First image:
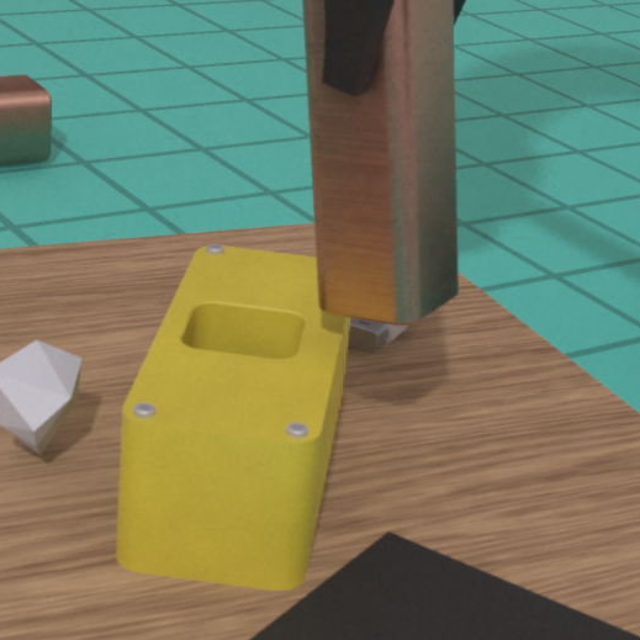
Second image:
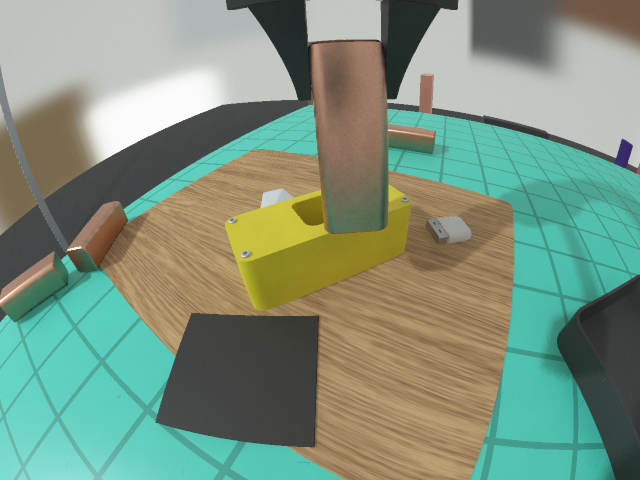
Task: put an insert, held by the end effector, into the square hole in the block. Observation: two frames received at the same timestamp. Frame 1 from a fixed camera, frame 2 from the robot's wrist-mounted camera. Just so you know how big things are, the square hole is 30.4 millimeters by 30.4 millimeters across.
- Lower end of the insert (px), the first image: (389, 302)
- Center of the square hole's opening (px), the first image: (244, 328)
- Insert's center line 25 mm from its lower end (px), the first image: (386, 211)
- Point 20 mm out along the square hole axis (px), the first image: (250, 259)
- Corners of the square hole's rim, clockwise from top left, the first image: (197, 299), (307, 313), (294, 360), (177, 345)
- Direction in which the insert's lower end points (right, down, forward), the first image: [0.04, 0.92, 0.38]
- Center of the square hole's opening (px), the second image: (321, 207)
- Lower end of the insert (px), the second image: (354, 219)
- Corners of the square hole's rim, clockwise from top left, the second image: (289, 204), (331, 191), (354, 212), (308, 227)
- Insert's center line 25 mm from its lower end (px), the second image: (352, 171)
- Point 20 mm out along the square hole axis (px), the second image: (318, 179)
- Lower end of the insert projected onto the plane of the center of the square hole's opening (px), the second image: (354, 239)
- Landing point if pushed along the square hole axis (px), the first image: (384, 345)

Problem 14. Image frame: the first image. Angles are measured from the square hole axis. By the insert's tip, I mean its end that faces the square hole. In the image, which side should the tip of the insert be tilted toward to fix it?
Left

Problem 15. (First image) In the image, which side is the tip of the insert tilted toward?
Right

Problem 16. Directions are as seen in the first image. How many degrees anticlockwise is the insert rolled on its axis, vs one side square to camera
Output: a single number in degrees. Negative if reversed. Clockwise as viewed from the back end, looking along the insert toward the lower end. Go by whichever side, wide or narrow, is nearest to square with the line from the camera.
-30

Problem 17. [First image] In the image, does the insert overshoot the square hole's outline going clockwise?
Yes.

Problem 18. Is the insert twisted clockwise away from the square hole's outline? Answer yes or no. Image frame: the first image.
Yes

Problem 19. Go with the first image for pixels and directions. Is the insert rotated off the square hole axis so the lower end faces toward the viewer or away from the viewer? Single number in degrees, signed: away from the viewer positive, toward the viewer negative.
-4

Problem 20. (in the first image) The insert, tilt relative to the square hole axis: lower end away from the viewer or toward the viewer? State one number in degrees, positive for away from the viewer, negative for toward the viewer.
-4

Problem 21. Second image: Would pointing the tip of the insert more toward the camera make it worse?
Yes

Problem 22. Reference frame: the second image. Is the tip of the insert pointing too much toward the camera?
Yes
